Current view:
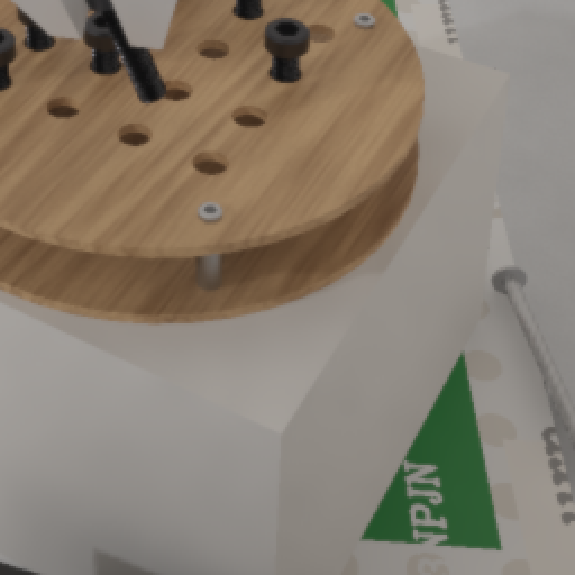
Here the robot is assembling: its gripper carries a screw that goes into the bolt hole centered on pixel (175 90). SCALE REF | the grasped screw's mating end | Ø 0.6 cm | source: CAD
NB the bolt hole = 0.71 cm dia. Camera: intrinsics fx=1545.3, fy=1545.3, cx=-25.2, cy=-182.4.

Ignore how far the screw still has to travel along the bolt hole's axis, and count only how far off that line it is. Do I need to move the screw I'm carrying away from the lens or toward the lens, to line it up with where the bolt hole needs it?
I need to move it away from the lens.

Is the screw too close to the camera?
Yes.

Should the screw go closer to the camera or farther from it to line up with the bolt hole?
Farther

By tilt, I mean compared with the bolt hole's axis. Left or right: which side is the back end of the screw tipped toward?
Left

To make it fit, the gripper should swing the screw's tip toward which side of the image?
Left

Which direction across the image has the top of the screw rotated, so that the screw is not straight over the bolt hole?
Left

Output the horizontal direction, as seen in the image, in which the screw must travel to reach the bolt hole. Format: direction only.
right
